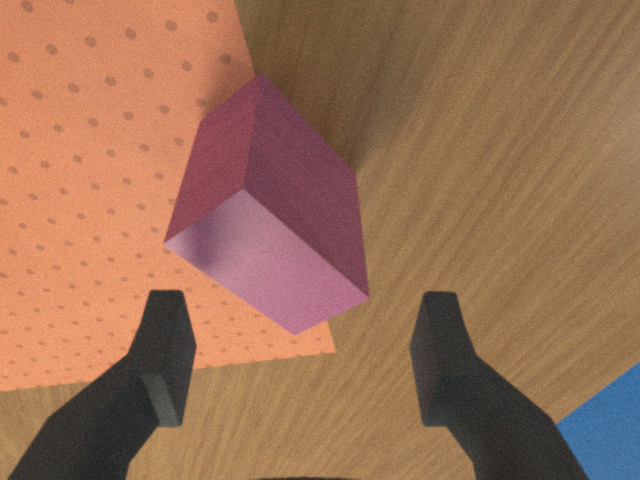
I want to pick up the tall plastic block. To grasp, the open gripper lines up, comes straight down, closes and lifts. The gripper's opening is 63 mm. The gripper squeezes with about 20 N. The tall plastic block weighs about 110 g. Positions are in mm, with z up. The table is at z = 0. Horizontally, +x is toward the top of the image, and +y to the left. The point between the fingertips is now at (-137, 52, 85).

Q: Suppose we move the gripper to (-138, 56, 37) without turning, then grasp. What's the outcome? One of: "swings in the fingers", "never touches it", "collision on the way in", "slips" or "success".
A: collision on the way in
